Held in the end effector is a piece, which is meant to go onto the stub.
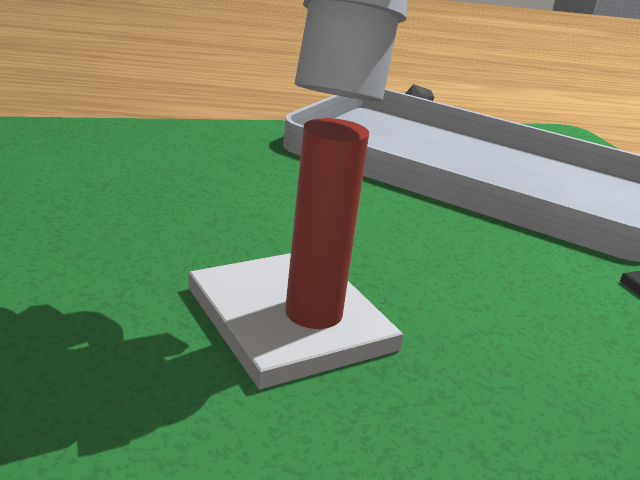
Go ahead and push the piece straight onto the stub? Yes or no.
No. Tilt the piece's tail end 4° left and 20° closer to the camera, pivoting on its lower end. Shift the piece 0.7 mm right and 2.3 mm farther from the camera. Then guide it straight on.
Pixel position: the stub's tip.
[336, 129]
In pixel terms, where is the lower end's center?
[338, 93]
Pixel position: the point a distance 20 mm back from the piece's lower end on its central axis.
[352, 18]
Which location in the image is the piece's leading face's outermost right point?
[382, 101]
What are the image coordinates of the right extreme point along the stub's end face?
[369, 133]
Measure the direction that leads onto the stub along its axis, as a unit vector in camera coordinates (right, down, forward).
[-0.10, 0.88, 0.46]
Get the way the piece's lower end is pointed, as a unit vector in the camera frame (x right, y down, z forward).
[-0.18, 0.97, 0.13]
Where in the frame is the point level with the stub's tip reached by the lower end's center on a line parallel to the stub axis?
[333, 131]
